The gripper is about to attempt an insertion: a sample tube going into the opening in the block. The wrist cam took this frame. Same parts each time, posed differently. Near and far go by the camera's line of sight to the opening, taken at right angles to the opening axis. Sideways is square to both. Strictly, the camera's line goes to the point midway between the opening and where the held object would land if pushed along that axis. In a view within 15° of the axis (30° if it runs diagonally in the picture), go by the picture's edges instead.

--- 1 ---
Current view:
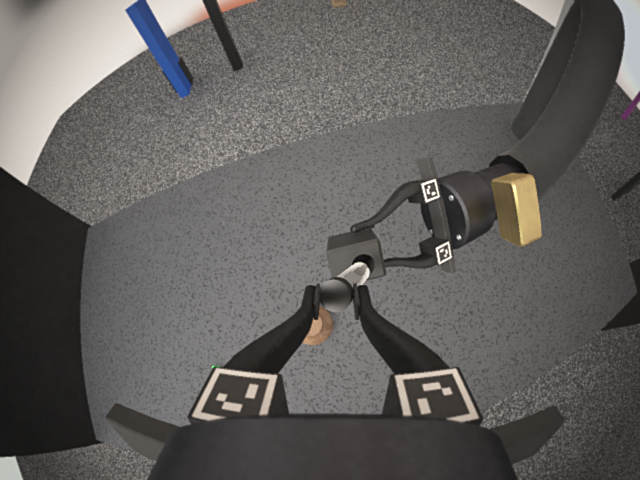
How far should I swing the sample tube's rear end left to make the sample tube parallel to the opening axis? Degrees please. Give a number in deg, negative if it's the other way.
-14

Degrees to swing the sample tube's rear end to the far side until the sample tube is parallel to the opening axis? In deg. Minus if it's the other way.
+13
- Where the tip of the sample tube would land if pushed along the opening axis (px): (358, 265)
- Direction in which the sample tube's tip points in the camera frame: [0.35, -0.08, 0.93]

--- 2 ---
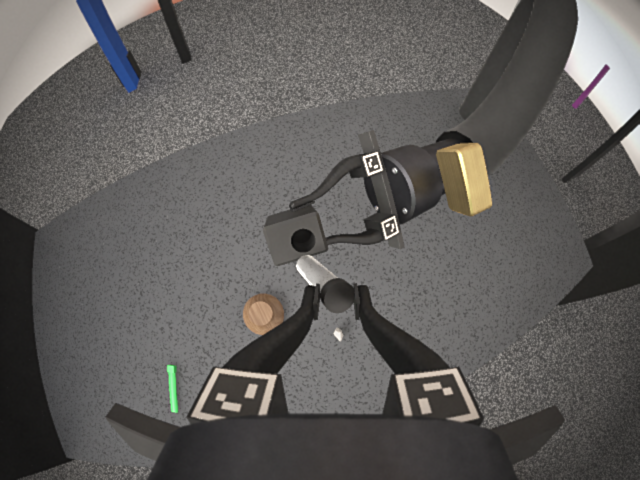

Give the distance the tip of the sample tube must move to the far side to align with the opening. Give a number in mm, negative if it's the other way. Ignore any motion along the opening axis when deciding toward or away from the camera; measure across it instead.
-12.3

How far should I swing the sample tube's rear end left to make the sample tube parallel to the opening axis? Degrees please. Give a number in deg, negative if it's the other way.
+12

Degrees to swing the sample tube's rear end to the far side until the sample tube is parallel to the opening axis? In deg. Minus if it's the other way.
0
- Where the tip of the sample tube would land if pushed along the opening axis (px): (304, 259)
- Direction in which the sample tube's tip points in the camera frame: [-0.33, -0.19, 0.92]

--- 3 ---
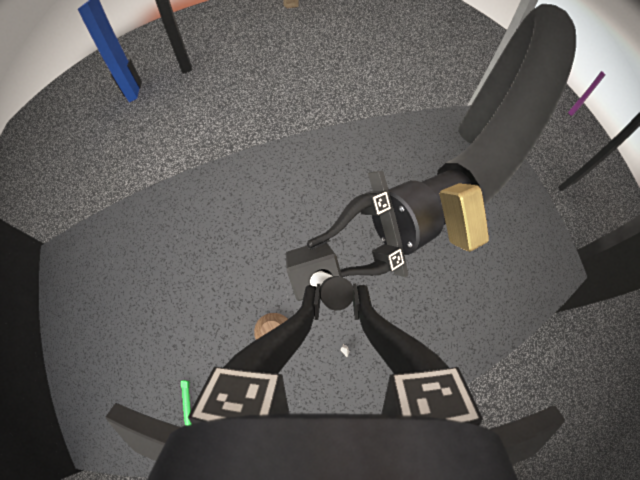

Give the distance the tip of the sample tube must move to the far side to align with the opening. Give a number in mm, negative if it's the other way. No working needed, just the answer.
+8.1

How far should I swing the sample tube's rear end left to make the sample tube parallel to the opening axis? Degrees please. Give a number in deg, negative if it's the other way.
+6

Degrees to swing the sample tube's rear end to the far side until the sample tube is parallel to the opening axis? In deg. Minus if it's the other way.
+15
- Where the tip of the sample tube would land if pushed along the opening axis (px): (315, 270)
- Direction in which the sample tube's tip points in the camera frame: [-0.14, 0.05, 0.99]

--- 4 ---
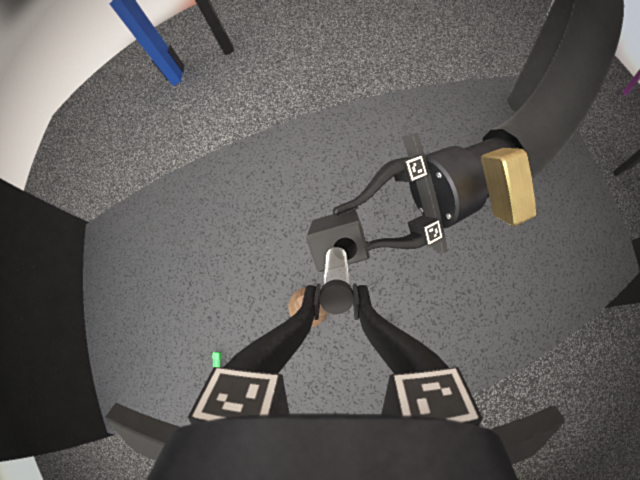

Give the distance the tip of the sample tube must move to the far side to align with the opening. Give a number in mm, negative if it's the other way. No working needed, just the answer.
-1.3

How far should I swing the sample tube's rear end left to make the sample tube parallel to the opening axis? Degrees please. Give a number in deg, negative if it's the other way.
0

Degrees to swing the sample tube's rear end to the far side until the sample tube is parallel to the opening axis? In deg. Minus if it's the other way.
0
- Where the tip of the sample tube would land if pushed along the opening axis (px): (336, 251)
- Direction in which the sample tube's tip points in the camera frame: [0.06, -0.30, 0.95]

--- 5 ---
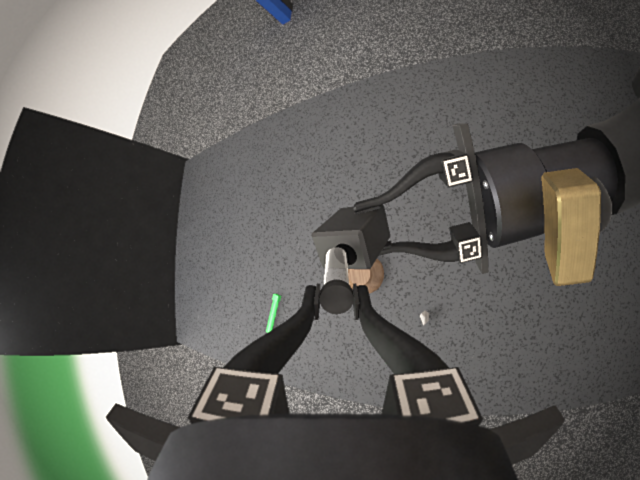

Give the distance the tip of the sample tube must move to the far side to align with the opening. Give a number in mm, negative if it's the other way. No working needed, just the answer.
-3.0

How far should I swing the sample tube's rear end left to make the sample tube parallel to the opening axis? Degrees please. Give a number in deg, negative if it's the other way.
+14

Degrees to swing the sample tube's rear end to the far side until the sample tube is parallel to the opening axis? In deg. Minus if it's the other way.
+27
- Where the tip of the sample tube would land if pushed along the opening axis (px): (338, 253)
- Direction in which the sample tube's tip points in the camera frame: [0.06, -0.30, 0.95]

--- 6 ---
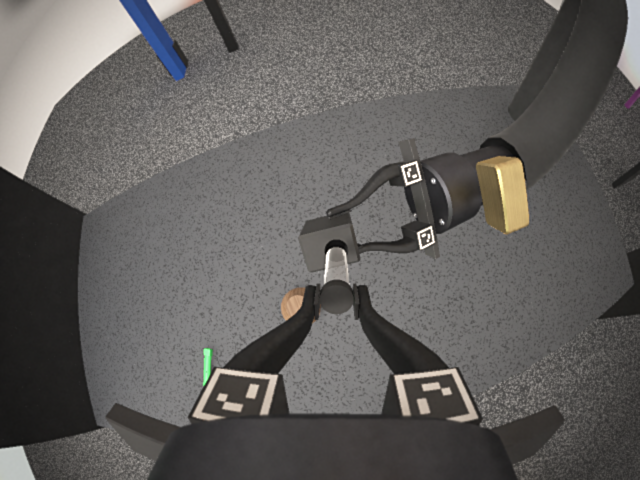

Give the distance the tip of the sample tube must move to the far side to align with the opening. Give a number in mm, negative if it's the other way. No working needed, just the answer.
0.0

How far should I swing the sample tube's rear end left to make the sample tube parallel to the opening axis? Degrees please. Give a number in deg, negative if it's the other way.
0

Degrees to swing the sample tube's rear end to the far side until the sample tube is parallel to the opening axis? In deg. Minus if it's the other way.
0
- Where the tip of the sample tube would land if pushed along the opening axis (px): (336, 250)
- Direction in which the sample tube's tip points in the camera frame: [0.06, -0.30, 0.95]
